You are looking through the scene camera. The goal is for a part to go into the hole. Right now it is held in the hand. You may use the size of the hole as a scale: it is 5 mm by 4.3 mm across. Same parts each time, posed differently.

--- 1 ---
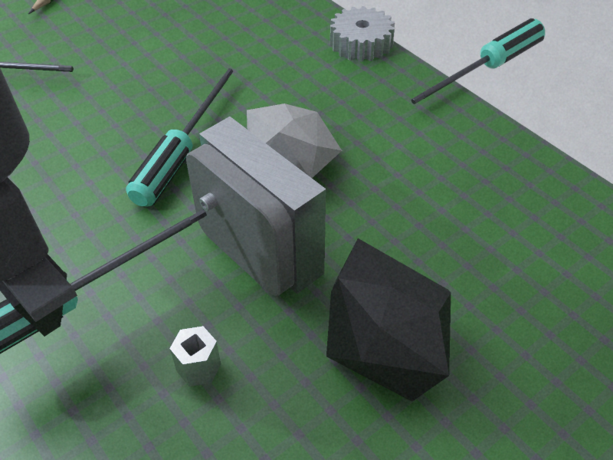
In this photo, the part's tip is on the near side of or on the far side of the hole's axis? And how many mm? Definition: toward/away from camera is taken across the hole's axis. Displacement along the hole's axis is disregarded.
near side, 1 mm
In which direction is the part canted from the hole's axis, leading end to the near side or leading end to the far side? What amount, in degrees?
near side, 2°
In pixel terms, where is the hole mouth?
(203, 205)
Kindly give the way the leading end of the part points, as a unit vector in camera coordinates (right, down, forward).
[0.77, -0.48, 0.42]
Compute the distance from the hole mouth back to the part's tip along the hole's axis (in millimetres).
2 mm

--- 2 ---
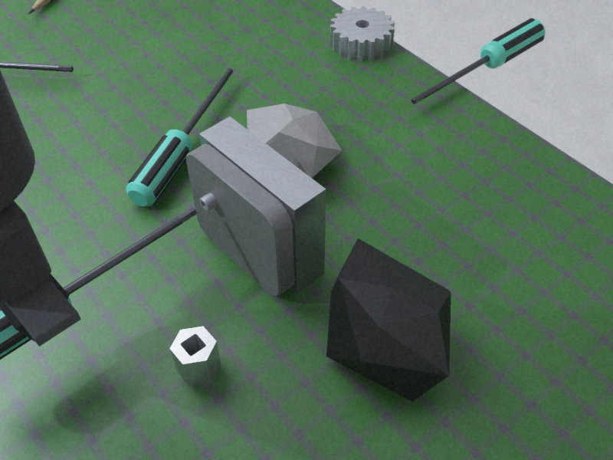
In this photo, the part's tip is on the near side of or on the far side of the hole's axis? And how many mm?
0 mm
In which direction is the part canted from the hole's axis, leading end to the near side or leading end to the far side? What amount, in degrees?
0°
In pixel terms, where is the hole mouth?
(203, 205)
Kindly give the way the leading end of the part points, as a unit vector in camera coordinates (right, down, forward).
[0.73, -0.52, 0.44]
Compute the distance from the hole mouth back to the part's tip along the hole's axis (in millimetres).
6 mm

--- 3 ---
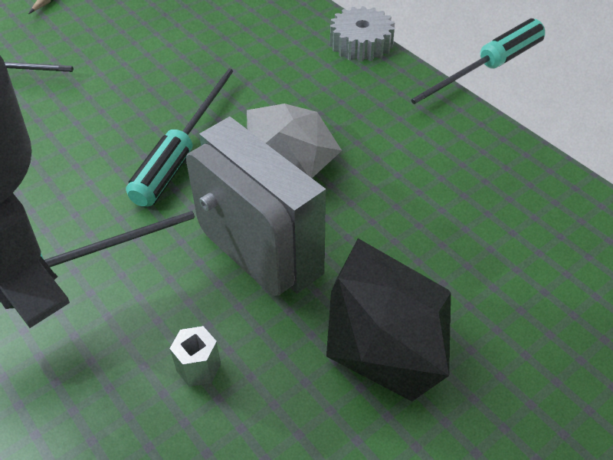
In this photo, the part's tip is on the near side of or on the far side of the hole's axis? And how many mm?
far side, 2 mm
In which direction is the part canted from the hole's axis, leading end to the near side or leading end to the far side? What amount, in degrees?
near side, 6°
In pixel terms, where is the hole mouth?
(203, 205)
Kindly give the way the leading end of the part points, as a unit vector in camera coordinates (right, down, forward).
[0.87, -0.32, 0.37]
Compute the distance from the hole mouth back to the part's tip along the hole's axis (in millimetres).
7 mm

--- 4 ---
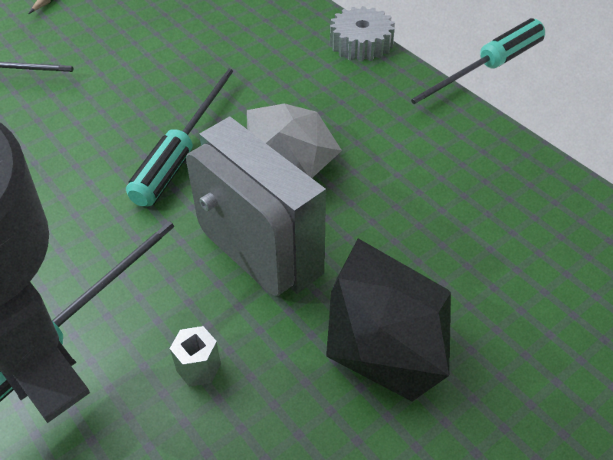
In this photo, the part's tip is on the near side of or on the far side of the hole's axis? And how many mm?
far side, 2 mm
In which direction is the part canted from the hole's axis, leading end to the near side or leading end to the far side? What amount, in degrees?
far side, 6°
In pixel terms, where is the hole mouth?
(203, 205)
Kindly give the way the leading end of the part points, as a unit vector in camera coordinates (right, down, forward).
[0.61, -0.61, 0.51]
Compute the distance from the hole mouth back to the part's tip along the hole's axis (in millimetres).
21 mm

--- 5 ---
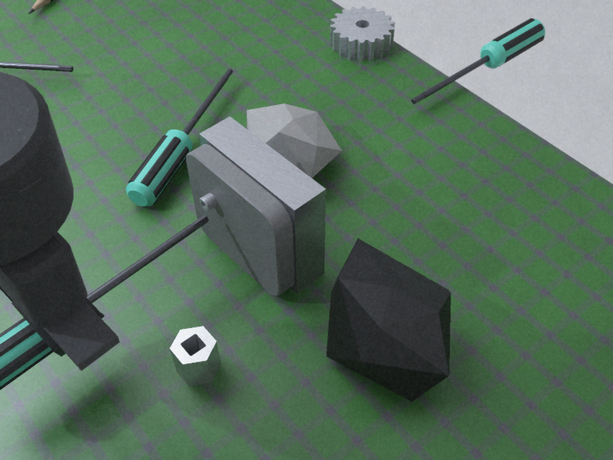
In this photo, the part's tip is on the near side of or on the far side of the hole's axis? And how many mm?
far side, 2 mm
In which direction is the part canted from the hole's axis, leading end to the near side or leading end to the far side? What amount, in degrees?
far side, 2°
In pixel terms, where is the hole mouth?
(203, 205)
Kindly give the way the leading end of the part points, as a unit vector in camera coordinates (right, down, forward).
[0.70, -0.54, 0.47]
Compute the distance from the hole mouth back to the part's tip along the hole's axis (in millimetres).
2 mm

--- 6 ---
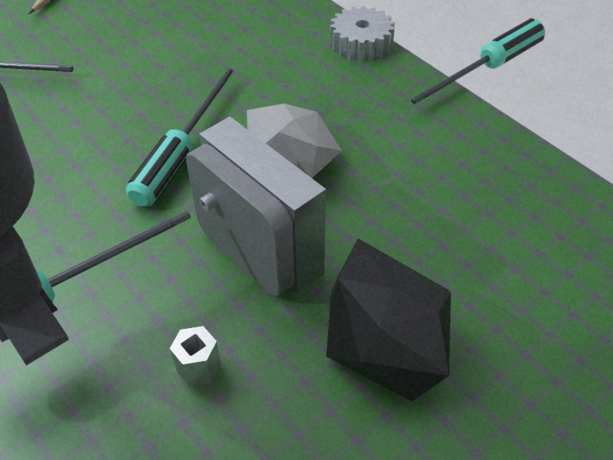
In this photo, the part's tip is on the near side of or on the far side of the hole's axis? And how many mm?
0 mm
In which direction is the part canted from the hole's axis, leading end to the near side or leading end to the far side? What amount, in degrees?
near side, 1°
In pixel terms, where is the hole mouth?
(203, 205)
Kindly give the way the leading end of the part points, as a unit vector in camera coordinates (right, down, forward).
[0.79, -0.44, 0.43]
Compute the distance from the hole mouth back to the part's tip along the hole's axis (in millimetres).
10 mm

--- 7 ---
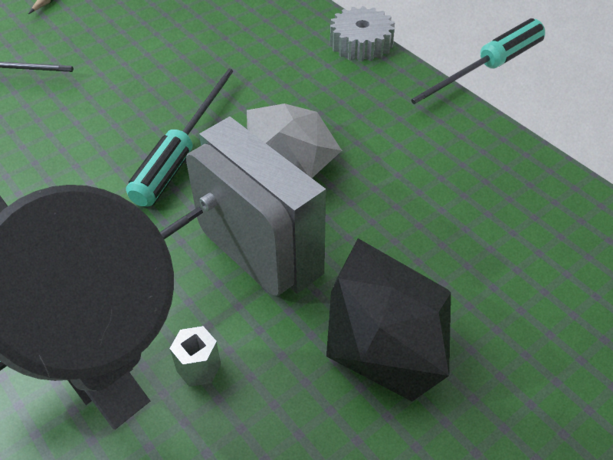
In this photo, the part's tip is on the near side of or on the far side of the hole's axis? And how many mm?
far side, 1 mm
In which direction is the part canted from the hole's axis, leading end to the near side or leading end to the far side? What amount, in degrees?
far side, 2°
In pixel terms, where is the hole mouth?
(203, 205)
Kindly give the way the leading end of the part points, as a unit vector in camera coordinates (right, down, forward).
[0.71, -0.54, 0.46]
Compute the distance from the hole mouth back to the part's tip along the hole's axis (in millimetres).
3 mm
